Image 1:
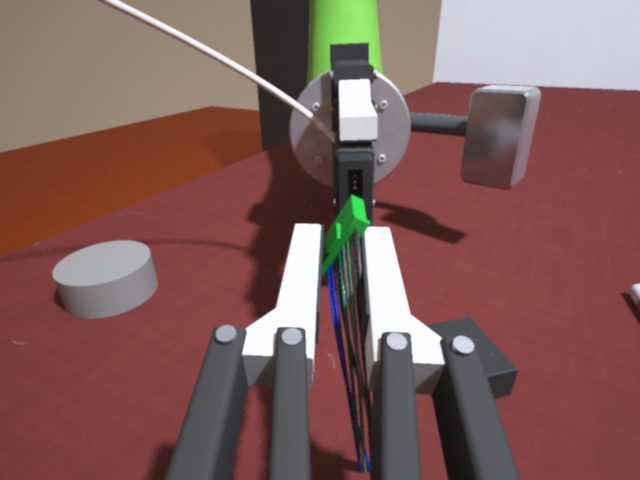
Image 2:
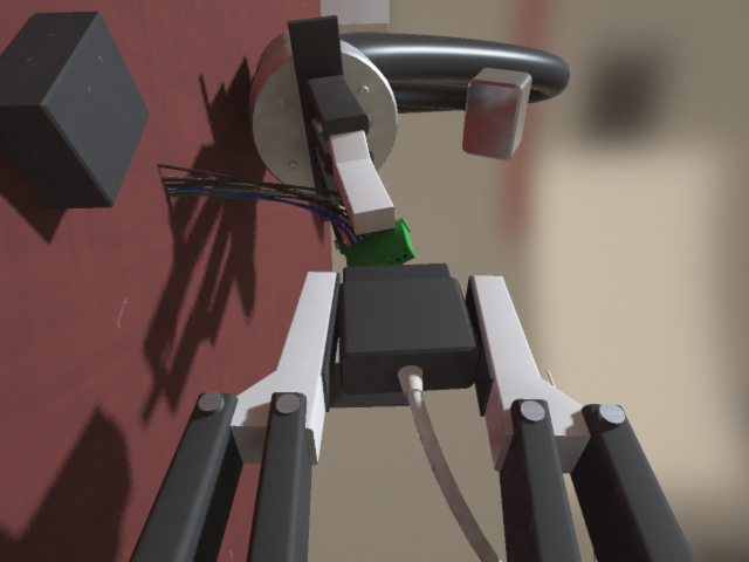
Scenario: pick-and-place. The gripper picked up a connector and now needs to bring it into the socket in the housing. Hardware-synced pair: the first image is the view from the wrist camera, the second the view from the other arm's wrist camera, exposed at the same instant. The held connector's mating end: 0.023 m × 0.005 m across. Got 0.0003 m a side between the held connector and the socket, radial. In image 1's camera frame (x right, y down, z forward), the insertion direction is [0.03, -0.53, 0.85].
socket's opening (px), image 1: [355, 198]
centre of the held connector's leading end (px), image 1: [341, 222]
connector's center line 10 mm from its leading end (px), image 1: [341, 238]
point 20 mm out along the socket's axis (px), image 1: [357, 224]
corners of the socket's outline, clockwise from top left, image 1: [347, 169], [363, 169], [362, 225], [348, 226]
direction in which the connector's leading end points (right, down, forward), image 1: [0.02, -0.56, 0.83]
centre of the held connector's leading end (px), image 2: [381, 268]
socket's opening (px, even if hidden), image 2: [394, 281]
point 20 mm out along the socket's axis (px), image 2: [388, 243]
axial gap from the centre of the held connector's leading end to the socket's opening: 13.6 mm
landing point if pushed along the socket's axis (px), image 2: [385, 296]
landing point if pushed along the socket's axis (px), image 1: [340, 205]

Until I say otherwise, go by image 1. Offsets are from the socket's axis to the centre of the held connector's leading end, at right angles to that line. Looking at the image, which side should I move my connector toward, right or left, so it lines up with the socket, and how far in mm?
Right, 5.7 mm

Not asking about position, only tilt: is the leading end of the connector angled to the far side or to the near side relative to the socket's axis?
near side

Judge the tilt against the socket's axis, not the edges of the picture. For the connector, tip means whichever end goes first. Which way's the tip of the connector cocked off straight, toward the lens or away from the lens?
Toward

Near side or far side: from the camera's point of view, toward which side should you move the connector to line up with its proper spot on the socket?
Near side

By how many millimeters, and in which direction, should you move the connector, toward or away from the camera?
2.4 mm toward the camera

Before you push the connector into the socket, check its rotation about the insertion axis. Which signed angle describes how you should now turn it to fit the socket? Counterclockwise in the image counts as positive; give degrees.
+30°

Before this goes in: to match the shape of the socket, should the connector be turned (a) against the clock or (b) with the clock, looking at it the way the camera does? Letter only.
a

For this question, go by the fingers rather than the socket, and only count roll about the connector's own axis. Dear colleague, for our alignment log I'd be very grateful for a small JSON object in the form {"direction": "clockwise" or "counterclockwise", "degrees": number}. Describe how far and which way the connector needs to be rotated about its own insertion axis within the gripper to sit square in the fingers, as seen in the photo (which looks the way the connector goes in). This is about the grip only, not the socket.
{"direction": "counterclockwise", "degrees": 26}

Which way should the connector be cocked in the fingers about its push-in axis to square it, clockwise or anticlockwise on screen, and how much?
anticlockwise, 26°
